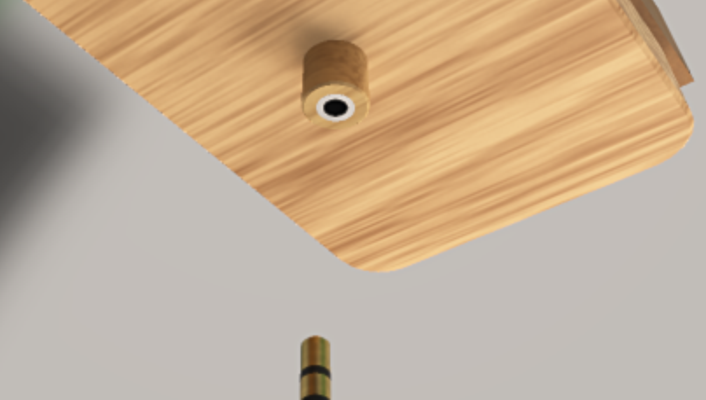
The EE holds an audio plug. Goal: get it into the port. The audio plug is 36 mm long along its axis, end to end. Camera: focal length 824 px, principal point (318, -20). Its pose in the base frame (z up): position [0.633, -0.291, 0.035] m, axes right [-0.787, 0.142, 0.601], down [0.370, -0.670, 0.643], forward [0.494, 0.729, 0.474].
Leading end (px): (315, 342)
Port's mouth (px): (335, 107)
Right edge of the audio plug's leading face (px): (325, 342)
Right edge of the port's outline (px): (348, 107)
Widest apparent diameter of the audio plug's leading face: 21 px
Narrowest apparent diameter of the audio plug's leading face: 13 px
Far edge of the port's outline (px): (335, 116)
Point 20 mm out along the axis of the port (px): (335, 216)
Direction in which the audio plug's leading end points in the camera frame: [0.00, -0.51, 0.86]
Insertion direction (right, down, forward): [0.02, -0.60, 0.80]
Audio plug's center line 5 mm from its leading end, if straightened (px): (314, 383)
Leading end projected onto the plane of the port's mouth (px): (320, 114)
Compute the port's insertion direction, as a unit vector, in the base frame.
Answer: [0.16, 0.99, 0.00]
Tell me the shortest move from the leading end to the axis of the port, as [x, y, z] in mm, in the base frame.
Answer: [-2.8, 0.4, 0.1]
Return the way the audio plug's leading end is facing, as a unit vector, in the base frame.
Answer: [0.24, 0.97, 0.08]
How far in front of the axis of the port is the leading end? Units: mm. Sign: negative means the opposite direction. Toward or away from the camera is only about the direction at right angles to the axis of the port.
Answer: -1.6
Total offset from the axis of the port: 2.8 mm
